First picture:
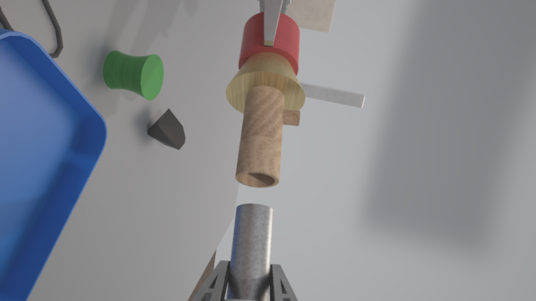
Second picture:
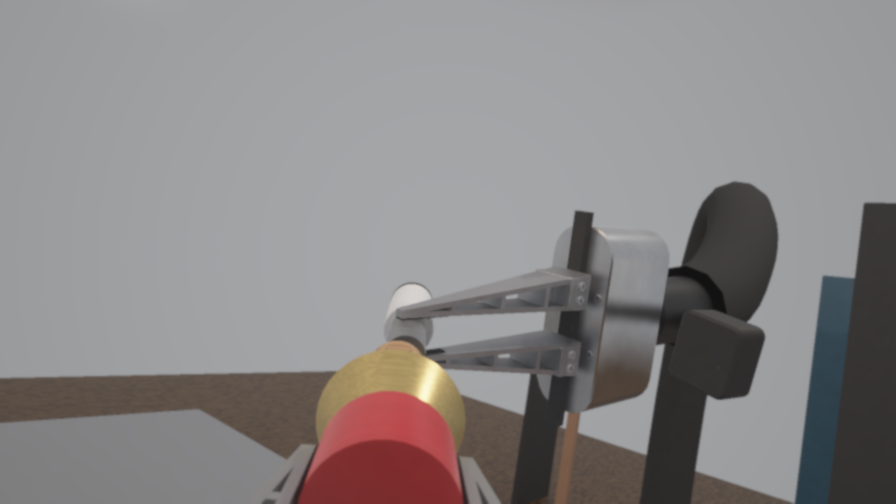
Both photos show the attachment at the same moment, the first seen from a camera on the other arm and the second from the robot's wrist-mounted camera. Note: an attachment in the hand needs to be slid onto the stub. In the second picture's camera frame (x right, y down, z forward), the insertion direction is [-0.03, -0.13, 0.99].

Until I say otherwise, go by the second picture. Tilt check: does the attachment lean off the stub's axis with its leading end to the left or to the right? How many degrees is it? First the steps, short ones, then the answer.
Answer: Leading end at (396, 368)
50 mm back along its center line: (391, 421)
If it were straight, that would be at (387, 423)
The difference has a component of 3.2 px to the right
At about 3.27 px/mm, that's 3.2 / 3.27 = 1.0 mm
Its tail end leans asin(1.0 / 50) = 1° that way, so its leading end points to the left
Answer: 1 degree left

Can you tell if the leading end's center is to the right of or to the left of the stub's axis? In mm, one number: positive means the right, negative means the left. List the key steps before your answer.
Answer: Leading end at (396, 368), stub at (405, 355)
Gap along the axis ≈ 16.4 mm
Pushed straight on, it lands at (399, 354)
Its miss has a component of 6.1 px to the left
Scale that way ≈ 2.36 px/mm
Offset = 6.1 / 2.36 = 2.6 mm
Answer: -2.6

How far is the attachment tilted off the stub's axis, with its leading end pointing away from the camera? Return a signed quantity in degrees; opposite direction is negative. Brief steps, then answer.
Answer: Leading end at (396, 368)
50 mm back along its center line: (391, 421)
If it were straight, that would be at (387, 423)
The difference has a component of 2.4 px nearer to the camera
At about 3.11 px/mm, that's 2.4 / 3.11 = 0.8 mm
Its tail end leans asin(0.8 / 50) = 1° that way, so its leading end points further from the camera
Answer: 1
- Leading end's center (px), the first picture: (257, 180)
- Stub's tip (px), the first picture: (254, 209)
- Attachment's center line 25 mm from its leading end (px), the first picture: (261, 136)
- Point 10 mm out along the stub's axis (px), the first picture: (256, 190)
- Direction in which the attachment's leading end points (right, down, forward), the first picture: [-0.08, 0.89, -0.45]
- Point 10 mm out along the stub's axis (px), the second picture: (404, 363)
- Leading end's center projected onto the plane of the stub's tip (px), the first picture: (254, 211)

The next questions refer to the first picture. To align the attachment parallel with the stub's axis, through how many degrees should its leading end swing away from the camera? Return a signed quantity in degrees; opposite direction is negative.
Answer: -1
